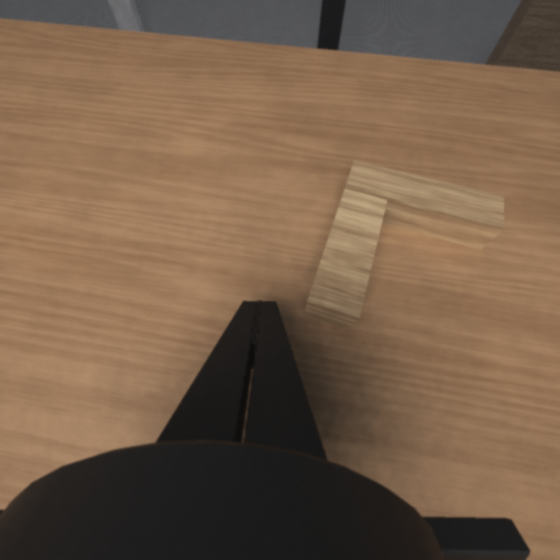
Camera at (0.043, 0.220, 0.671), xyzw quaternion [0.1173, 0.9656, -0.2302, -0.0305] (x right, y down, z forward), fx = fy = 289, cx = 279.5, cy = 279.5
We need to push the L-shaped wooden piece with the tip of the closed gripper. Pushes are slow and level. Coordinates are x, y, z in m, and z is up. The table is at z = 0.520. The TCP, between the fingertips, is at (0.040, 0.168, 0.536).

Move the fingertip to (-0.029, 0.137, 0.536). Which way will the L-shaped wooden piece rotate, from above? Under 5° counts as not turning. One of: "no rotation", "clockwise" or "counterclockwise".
counterclockwise
